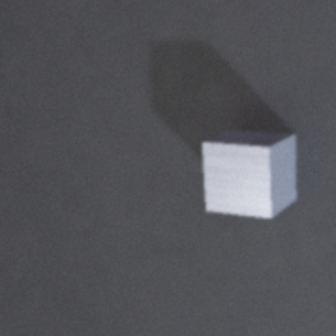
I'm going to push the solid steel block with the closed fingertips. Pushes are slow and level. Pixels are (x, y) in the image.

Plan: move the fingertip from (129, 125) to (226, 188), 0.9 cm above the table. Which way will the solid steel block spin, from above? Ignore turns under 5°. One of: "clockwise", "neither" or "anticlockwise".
anticlockwise
